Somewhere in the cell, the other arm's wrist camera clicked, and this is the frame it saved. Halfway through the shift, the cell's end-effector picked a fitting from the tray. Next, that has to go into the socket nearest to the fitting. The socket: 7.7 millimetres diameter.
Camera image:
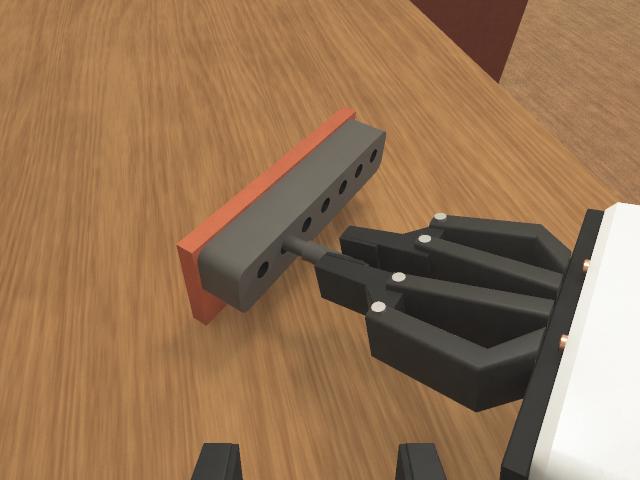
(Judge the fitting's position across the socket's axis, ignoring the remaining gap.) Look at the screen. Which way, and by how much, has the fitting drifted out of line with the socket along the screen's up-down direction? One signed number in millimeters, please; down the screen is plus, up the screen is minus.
-1.7 mm

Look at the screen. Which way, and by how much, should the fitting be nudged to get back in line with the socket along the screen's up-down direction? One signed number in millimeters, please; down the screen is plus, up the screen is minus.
+1.7 mm

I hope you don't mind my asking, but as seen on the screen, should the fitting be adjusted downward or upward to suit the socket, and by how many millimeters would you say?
Downward, 1.7 mm

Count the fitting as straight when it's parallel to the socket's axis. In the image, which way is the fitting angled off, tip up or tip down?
Tip down

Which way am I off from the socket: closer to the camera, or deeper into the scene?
Closer to the camera.

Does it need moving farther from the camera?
Yes.
